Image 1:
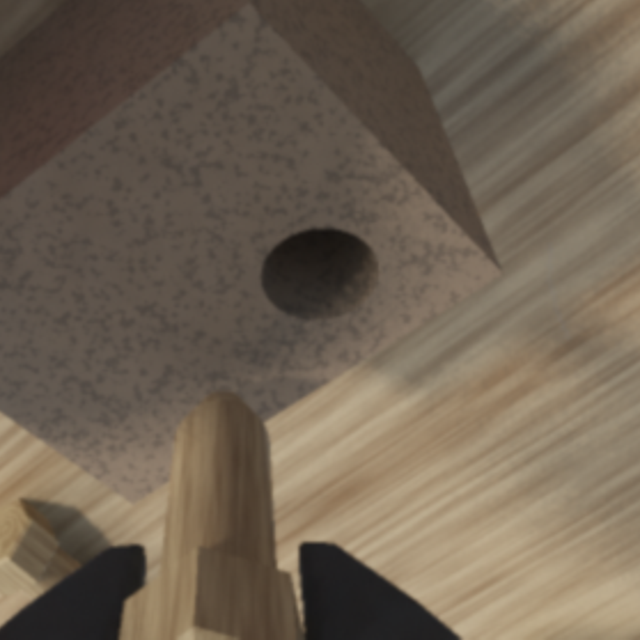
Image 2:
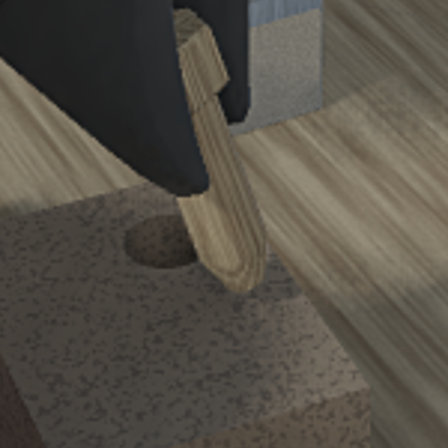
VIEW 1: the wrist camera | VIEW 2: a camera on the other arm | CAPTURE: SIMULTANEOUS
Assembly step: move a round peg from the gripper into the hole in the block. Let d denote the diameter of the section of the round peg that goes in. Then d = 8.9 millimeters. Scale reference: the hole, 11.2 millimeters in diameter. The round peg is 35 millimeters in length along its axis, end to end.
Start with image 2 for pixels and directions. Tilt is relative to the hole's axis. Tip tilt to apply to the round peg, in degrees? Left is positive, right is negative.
+16°
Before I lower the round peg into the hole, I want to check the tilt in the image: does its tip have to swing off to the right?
No
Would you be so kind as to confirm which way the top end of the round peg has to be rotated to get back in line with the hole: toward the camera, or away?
Toward
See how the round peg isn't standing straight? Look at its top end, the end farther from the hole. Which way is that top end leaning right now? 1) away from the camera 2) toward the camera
1
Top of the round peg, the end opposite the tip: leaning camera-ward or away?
Away
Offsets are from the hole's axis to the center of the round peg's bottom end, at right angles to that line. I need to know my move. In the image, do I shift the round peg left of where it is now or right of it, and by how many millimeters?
Left of it, 9.6 mm
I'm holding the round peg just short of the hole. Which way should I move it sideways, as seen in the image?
Left.
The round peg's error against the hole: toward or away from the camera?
Toward
